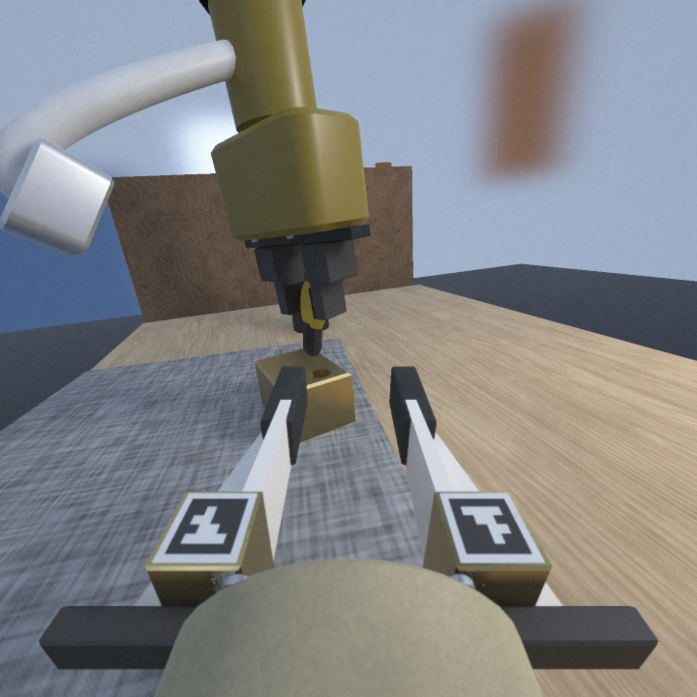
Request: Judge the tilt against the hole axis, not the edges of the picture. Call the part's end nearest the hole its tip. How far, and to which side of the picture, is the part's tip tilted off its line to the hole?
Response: 8° to the left

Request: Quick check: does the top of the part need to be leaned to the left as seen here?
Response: Yes.

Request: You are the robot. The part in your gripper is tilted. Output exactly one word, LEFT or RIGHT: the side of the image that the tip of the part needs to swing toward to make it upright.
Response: RIGHT

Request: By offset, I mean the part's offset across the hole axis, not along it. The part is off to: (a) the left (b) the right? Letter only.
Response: a

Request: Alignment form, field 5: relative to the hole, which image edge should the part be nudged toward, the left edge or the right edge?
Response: Right edge

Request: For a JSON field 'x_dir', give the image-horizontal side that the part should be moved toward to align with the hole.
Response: right

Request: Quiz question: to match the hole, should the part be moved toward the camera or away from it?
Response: Toward it

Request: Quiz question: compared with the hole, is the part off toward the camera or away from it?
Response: Away from it
